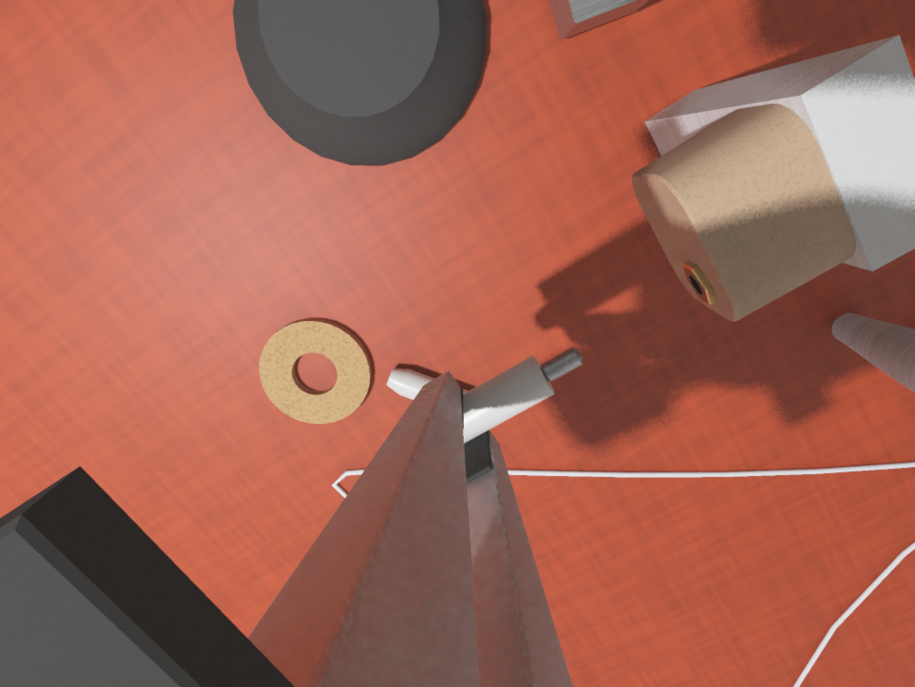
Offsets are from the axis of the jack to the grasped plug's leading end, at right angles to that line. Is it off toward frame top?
No
